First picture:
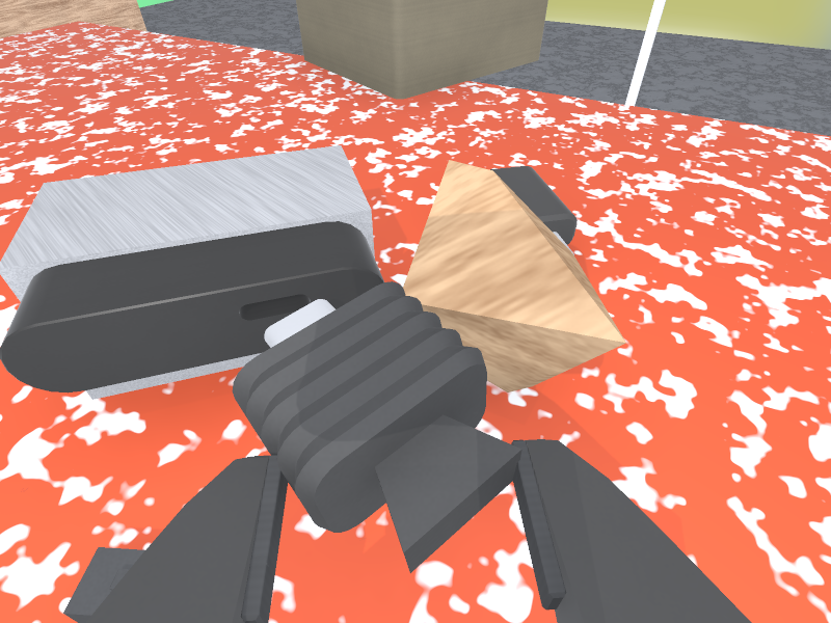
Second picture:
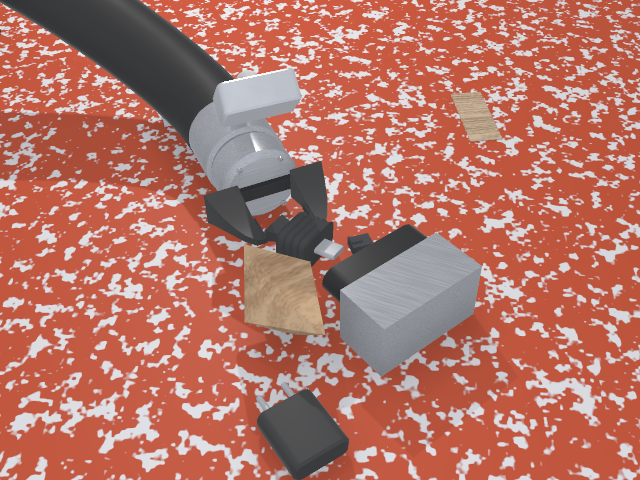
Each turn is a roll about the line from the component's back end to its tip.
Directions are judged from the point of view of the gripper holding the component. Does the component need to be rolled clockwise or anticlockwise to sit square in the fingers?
clockwise
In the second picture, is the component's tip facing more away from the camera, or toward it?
toward
